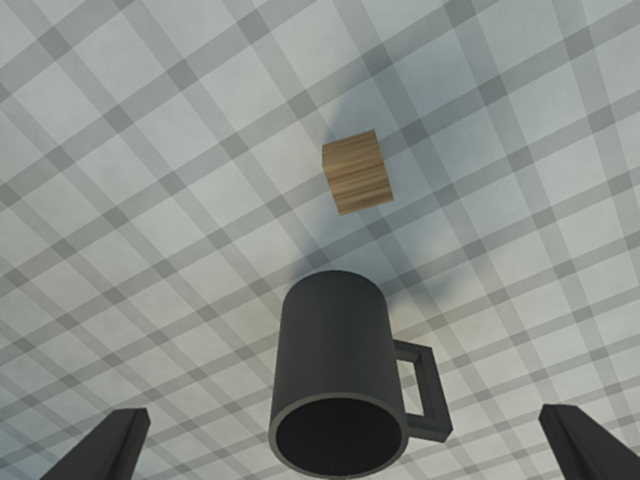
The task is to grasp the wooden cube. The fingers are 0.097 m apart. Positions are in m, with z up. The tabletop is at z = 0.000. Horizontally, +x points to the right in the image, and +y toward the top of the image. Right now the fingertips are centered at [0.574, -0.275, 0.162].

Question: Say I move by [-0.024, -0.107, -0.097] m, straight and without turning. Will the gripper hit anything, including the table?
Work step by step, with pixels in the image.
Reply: Path of the gripper's tip: [343, 412] to [287, 389]
Height above the table: 0.162 m to 0.065 m
After 0.118 m, a finger hits the mug at [398, 414].
Answer: Yes.

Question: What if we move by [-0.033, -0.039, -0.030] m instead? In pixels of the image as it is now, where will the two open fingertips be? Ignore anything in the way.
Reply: [103, 413] and [383, 411]

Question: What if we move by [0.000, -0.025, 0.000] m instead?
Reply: [166, 472] and [516, 469]

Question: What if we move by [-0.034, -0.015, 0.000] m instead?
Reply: [34, 449] and [398, 446]

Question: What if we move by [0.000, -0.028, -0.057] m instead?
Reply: [208, 335] and [464, 332]

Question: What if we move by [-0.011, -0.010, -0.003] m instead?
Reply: [118, 430] and [484, 427]

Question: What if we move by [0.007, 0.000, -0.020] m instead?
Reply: [194, 355] and [536, 351]

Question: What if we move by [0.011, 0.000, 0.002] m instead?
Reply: [191, 422] and [588, 418]
